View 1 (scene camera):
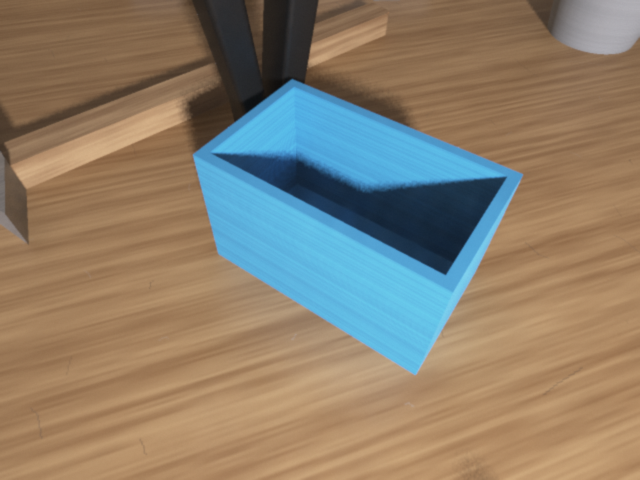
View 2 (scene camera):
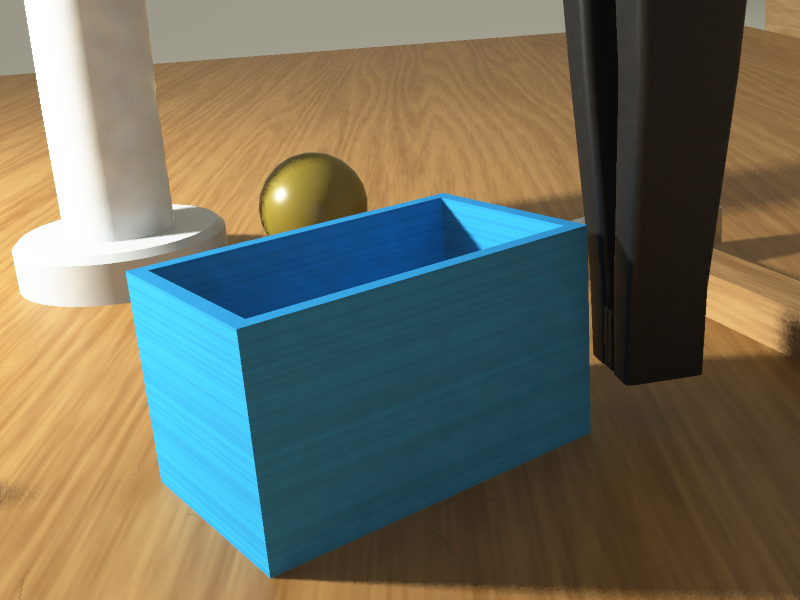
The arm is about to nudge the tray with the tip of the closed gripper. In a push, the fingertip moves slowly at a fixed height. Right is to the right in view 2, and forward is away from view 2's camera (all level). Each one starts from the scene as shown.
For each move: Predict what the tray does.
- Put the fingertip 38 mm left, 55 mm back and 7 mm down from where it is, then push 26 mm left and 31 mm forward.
It slides along with almost no turn.
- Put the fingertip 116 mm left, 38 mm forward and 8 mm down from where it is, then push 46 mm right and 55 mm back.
It slides along with almost no turn.
